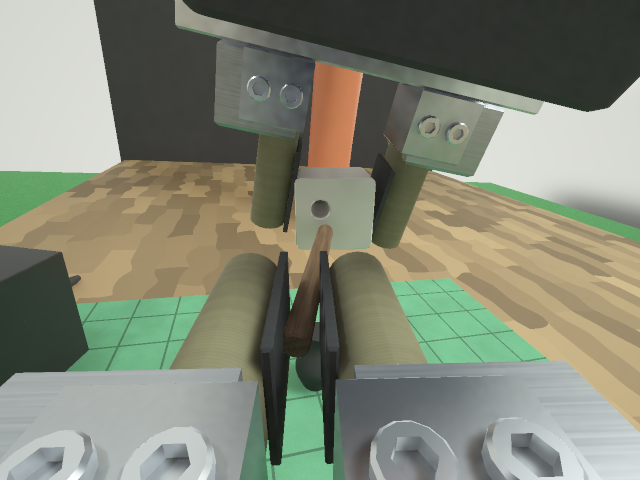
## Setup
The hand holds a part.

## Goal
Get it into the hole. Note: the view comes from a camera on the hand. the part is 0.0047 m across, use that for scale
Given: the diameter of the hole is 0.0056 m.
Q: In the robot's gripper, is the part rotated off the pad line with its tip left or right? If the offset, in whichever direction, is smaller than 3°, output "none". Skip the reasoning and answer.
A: Right
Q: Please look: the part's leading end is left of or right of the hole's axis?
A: Right
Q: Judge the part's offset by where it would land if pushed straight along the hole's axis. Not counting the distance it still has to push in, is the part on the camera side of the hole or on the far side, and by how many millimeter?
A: On the far side, 6.3 mm.
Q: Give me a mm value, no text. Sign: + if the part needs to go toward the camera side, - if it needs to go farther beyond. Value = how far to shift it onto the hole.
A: 6.3
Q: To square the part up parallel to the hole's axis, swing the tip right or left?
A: Left
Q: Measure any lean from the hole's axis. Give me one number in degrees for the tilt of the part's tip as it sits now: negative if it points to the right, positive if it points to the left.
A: -8°
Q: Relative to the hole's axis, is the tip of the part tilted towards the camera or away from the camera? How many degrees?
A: 1° away
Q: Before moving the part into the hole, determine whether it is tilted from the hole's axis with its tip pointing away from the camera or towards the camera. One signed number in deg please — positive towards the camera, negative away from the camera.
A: -1
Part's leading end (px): [325, 231]
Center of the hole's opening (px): [320, 209]
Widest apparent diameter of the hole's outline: 19 px
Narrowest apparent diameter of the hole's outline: 18 px
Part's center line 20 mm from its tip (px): [317, 260]
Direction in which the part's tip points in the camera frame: [0.11, -0.38, 0.92]
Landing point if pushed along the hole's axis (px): [325, 228]
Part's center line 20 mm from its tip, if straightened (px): [329, 261]
